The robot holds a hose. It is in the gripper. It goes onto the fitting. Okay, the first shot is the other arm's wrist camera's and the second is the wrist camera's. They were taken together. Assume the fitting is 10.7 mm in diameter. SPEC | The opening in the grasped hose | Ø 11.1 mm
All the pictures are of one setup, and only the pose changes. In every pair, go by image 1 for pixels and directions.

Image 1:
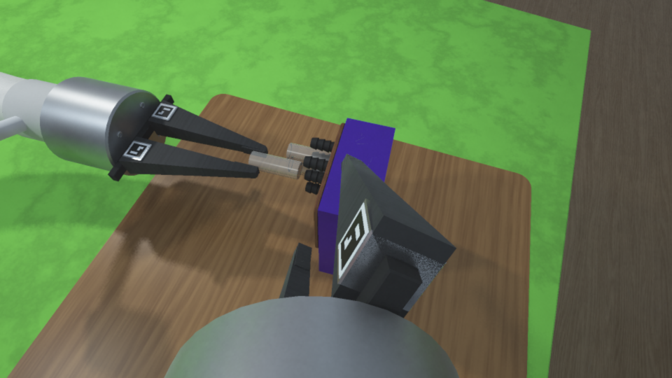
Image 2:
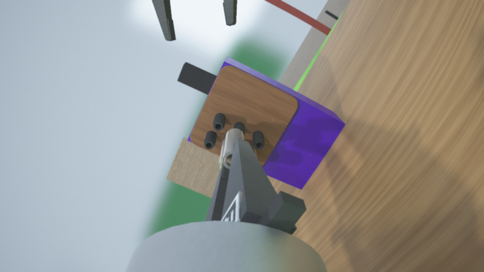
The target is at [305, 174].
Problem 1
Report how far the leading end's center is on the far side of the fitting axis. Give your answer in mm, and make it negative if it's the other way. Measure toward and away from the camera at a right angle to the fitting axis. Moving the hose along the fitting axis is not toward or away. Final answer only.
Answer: -3
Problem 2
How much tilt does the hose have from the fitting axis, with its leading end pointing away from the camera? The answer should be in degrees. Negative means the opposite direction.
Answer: 0.0
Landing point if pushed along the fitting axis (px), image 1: [305, 172]

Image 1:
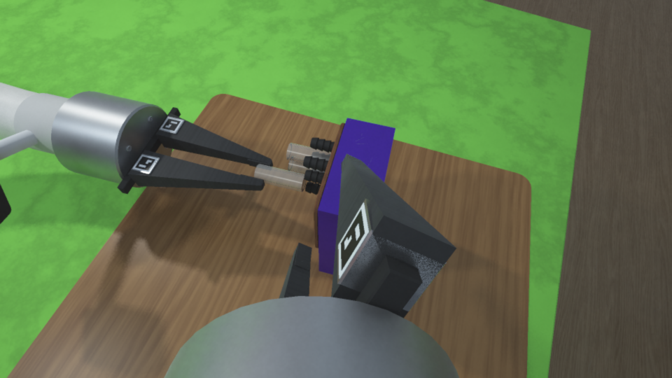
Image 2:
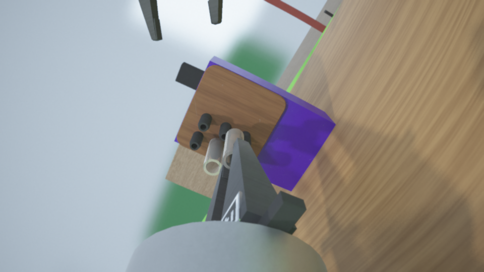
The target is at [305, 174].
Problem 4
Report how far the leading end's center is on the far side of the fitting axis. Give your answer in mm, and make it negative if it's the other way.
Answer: 5
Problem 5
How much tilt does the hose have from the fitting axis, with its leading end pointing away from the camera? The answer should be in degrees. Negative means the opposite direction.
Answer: 0.0
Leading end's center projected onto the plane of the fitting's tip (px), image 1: [304, 183]

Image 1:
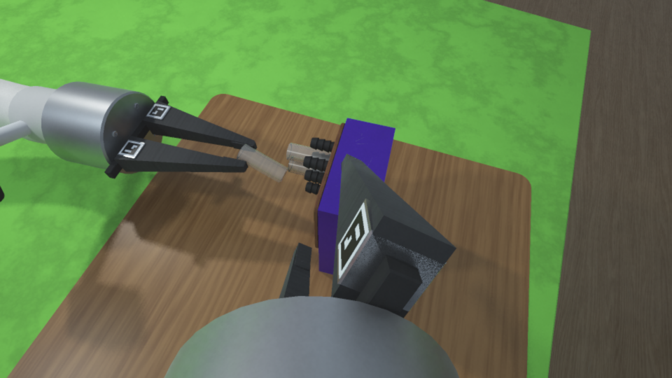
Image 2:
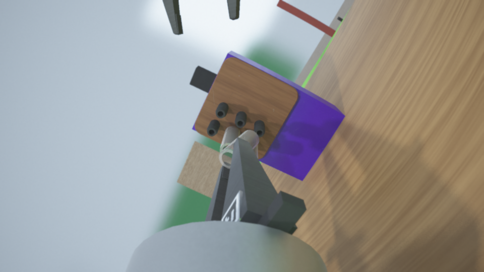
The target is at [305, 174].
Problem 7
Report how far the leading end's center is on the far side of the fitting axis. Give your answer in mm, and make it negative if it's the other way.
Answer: 10
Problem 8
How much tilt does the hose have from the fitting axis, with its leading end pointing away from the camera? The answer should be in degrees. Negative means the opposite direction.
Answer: 11.6
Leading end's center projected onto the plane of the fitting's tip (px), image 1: [306, 180]

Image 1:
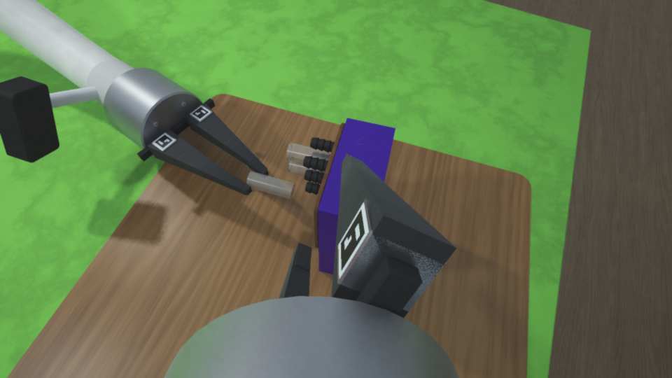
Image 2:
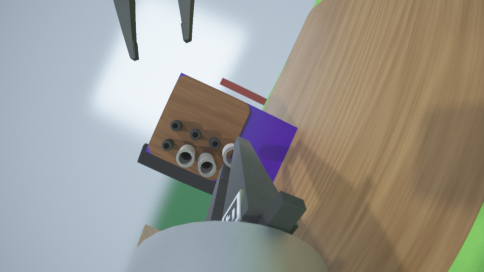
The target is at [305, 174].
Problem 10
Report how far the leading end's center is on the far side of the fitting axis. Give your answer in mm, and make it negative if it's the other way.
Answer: 30
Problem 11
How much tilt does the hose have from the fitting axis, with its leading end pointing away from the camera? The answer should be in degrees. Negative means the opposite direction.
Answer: 4.6
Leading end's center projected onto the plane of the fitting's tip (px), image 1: [306, 194]

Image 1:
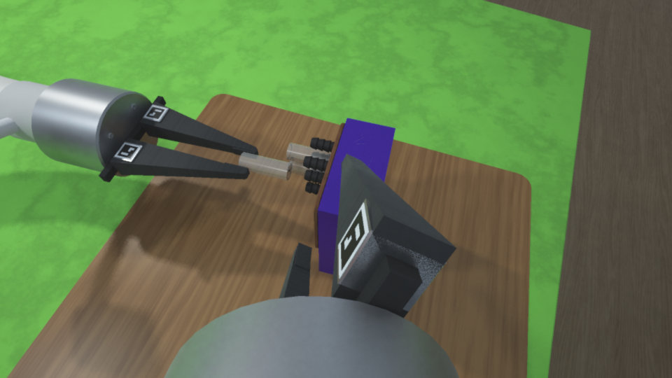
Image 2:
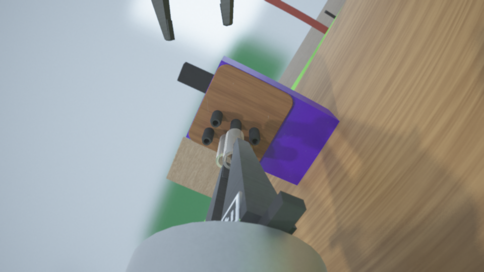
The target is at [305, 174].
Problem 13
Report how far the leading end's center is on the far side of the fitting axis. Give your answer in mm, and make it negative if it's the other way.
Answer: -2
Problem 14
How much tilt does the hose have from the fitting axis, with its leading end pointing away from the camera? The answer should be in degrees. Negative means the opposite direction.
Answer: 0.0
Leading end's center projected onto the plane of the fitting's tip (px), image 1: [304, 175]
